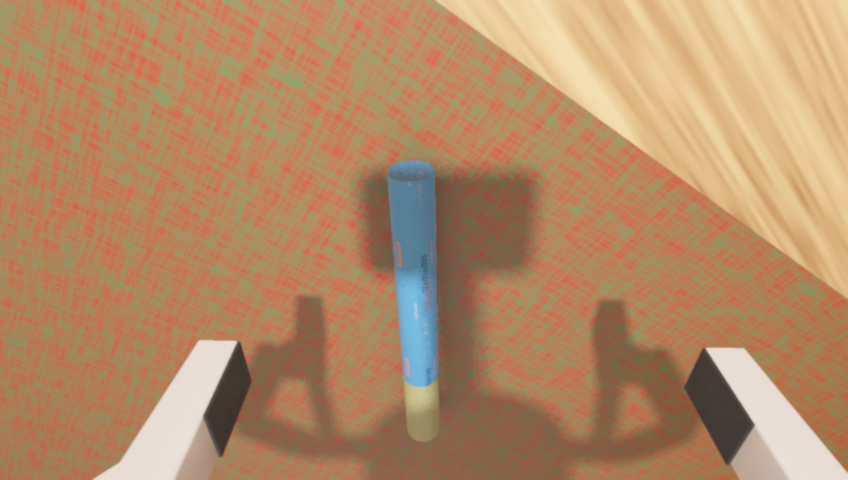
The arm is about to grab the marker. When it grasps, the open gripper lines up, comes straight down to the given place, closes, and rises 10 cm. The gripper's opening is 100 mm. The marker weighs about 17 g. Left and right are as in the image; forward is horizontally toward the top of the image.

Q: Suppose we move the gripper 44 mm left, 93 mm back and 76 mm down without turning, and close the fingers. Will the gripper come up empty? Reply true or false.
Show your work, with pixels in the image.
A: Open fingertips: (246, 373) and (459, 376)
Their height above the table: 4 mm
Way in: clear.
The fingers overlap it by 12 mm from their tips.
Width at the pads: 19 mm
Once gripped, the pads press on it head-on.
Weight: about 17 g
Center of mass: (418, 324), 37 mm horizontally from the middle of where it's gripped
The pads can hold that.
Answer: false
